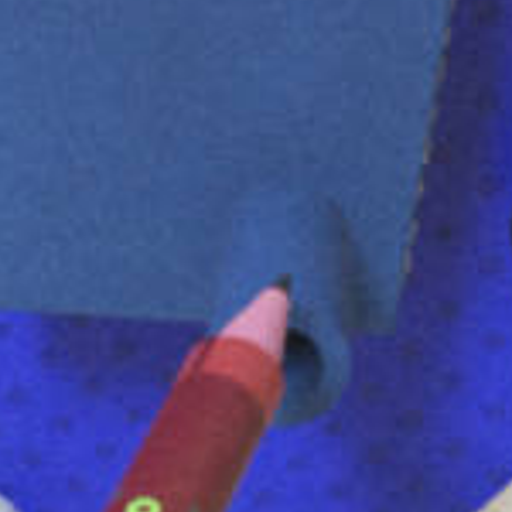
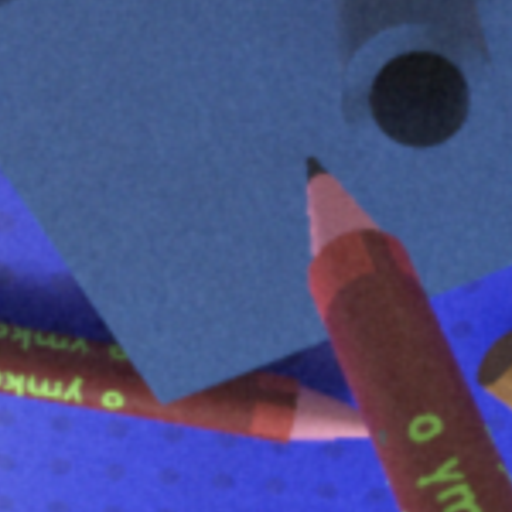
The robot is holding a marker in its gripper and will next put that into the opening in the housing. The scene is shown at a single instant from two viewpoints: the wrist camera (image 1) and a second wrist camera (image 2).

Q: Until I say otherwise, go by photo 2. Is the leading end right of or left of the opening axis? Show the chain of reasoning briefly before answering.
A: Leading end at [310, 160], opening at [420, 100]
Gap along the axis ≈ 3.4 mm
Pushed straight in, it lands at [309, 147]
Its miss has a component of 114.8 px left
Scale that way ≈ 8.06 px/mm
Offset = 114.8 / 8.06 = 14.2 mm
Answer: left

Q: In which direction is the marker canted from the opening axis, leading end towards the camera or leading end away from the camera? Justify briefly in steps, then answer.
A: If it were straight, the marker would be seen about 27° from end-on
It's seen about 39° from end-on
Its tail end leans 39 - 27 = 12° away from the camera, so its leading end points towards the camera
Answer: towards

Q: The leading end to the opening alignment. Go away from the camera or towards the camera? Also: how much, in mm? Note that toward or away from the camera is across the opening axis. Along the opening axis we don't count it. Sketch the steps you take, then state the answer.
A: Photo 2: leading end at [310, 160], opening at [420, 100]
Photo 1: leading end at [286, 277], opening at [275, 367]
Let g be the gap along the axis, d the offset away from photo 2's camera, and s the offset to the right in photo 2
s ≈ -14.2 mm
In photo 2 it looks 5.0 mm out along the axis: 0.42 g + 0.9 d + 0.07 s = 5.0
In photo 1 it looks -11.3 mm out along the axis: 0.5 g - 0.32 d + 0.8 s = -11.3
Solving: g = 3.4 mm, d = 5.1 mm
Answer: towards, 5.1 mm
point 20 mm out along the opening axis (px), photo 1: [271, 448]
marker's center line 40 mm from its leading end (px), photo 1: [184, 475]
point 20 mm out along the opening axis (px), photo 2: [433, 176]
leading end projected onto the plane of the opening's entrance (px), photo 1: [287, 265]

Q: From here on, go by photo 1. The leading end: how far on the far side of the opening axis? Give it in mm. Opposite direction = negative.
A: -15.1

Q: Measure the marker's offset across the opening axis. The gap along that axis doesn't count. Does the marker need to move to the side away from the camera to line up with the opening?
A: Yes

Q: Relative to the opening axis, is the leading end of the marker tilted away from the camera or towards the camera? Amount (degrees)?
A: towards, 7 degrees

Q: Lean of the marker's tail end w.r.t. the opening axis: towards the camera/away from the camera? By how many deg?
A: away, 7 degrees
